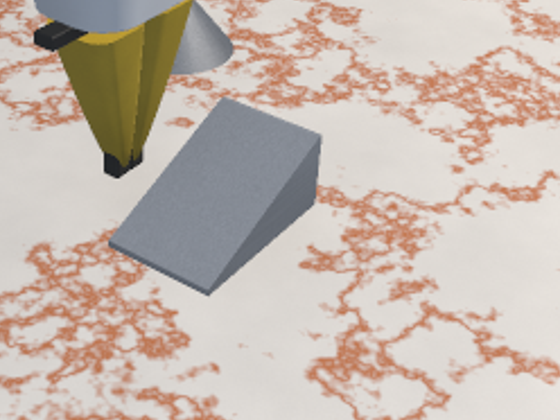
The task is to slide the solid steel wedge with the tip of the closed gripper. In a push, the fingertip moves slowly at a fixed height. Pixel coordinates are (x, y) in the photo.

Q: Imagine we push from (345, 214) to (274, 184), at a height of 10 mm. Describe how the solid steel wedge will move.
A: It slides, and turns counterclockwise by about 15° (seen from above).
